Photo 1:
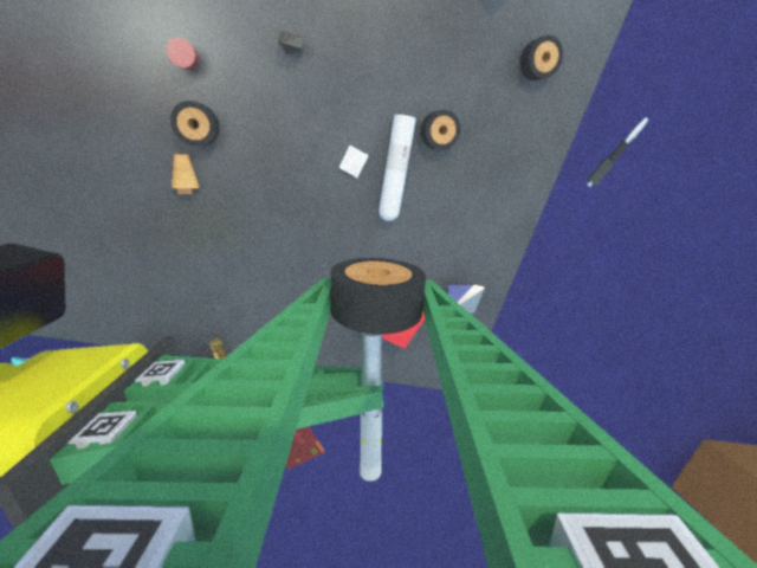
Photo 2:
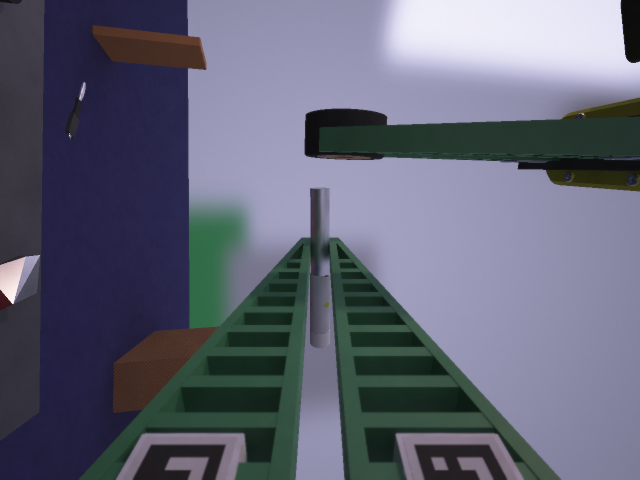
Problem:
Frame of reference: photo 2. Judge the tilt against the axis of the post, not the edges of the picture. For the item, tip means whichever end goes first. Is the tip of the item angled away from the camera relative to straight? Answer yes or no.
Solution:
no
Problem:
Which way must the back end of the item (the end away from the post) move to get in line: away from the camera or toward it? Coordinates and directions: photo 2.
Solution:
Toward it
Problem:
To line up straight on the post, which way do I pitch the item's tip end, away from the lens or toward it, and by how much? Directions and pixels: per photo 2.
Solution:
Away from the lens, 2°
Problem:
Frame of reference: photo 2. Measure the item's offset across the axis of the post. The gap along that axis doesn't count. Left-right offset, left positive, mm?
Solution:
-10.8 mm
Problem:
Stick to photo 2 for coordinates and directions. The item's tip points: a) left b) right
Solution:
a
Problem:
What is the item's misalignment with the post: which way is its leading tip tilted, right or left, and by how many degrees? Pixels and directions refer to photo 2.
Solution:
Left, 2 degrees
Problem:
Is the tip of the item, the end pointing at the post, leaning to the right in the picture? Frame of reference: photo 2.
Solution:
No
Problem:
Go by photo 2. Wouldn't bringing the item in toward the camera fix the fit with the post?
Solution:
Yes
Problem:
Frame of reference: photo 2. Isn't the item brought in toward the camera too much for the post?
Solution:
No
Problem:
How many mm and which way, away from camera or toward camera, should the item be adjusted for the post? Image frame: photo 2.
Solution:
2.0 mm toward the camera.
